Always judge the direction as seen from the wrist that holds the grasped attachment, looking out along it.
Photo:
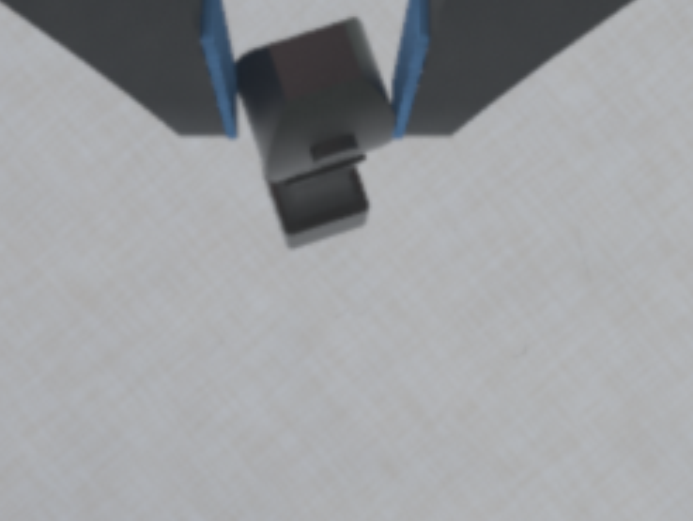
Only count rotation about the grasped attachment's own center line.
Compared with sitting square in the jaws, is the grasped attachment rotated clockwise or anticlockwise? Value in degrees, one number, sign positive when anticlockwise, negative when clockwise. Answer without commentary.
+19

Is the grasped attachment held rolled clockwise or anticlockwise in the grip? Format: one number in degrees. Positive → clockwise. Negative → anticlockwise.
-19

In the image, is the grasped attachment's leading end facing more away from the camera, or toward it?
away
